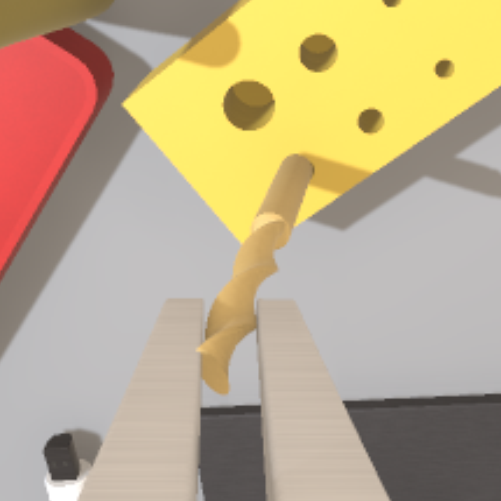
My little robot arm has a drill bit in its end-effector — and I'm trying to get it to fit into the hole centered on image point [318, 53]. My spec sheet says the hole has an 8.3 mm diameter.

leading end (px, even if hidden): [296, 168]
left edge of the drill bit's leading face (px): [283, 167]
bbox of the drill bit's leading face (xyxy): [283, 156, 309, 181]
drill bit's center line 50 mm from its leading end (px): [256, 265]
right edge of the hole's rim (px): [337, 54]
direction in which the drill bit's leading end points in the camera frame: [0.20, -0.31, 0.93]
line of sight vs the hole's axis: 12°
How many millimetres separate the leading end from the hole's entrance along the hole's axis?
Unclear when looking along the axis: about 0 to 13 mm. A side view would settle it.
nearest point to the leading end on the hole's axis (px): [318, 55]
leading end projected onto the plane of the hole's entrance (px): [296, 165]
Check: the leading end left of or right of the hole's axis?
left
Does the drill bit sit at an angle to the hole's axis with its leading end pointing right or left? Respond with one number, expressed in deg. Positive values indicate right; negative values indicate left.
6
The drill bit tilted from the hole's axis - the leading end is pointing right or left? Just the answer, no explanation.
right
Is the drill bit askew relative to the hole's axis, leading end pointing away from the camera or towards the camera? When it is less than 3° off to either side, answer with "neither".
neither
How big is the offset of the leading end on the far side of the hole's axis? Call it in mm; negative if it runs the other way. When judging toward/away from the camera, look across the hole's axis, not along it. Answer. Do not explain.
25.8
